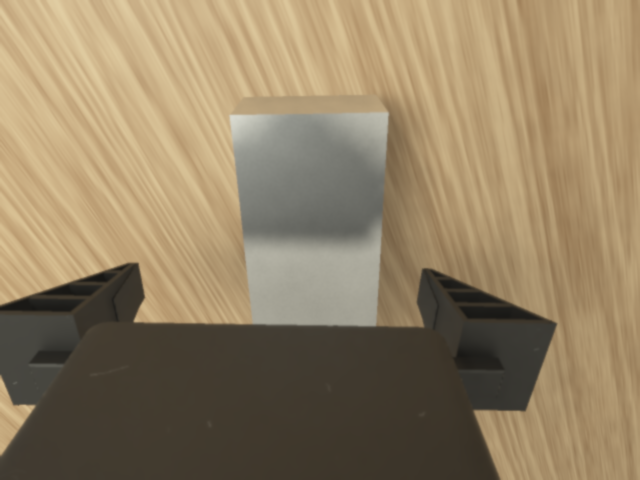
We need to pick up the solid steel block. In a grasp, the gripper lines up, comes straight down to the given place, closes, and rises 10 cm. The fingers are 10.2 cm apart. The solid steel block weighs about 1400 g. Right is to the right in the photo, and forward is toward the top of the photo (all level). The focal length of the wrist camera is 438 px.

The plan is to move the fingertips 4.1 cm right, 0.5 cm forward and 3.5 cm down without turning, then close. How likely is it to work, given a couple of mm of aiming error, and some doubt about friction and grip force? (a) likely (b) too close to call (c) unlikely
c
